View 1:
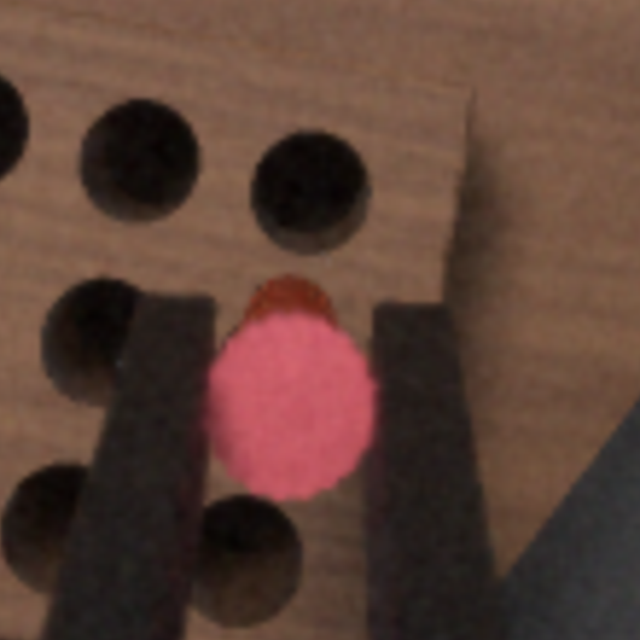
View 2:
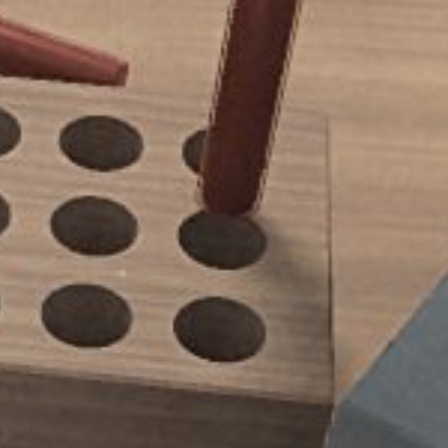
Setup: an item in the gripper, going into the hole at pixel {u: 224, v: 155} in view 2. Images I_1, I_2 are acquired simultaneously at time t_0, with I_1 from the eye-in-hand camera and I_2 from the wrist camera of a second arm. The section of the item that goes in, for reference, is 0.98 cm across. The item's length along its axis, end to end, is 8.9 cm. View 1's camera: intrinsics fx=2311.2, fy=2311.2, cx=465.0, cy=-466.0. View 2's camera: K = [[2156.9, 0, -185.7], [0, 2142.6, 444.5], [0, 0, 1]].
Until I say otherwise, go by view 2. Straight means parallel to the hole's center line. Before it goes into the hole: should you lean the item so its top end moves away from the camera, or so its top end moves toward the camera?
toward
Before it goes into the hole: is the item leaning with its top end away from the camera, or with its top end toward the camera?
away
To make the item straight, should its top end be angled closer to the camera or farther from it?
It should be angled closer to the camera.
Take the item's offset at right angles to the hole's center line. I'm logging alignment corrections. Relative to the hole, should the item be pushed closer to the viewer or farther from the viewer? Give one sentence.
It should be pushed farther from the viewer.
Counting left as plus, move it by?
2 mm
